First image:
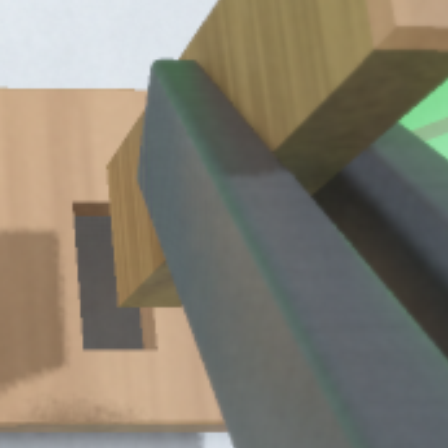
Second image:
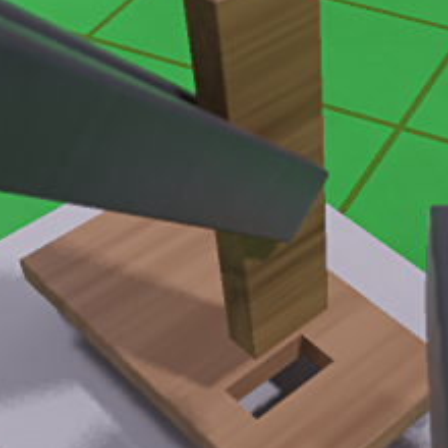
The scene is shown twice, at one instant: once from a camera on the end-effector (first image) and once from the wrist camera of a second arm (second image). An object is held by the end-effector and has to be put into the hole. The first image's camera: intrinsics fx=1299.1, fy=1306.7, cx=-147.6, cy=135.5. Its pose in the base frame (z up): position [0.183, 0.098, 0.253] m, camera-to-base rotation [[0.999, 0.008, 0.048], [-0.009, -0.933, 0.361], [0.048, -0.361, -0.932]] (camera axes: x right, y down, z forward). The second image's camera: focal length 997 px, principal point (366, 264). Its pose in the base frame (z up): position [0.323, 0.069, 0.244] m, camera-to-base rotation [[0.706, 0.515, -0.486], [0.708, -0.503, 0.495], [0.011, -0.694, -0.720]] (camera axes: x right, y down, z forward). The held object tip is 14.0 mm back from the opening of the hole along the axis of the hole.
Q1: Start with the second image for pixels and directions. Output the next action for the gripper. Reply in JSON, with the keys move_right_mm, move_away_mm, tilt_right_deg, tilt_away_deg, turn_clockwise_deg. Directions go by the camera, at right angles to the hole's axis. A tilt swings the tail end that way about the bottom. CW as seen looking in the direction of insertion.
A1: {"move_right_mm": -0.7, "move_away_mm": -0.5, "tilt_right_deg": 0, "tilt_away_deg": 0, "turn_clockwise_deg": 0}
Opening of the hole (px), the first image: (114, 274)
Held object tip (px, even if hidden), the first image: (140, 238)
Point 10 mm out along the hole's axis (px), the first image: (132, 253)
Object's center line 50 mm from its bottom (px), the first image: (282, 74)
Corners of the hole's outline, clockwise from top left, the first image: (72, 201), (143, 202), (157, 350), (83, 350)
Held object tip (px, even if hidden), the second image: (279, 327)
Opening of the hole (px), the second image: (280, 375)
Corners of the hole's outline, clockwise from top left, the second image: (224, 390), (301, 333), (334, 360), (257, 419)
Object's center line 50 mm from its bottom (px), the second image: (262, 114)
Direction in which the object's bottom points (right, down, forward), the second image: [-0.01, 0.69, 0.72]
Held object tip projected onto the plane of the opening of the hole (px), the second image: (283, 372)
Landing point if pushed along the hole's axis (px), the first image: (113, 268)
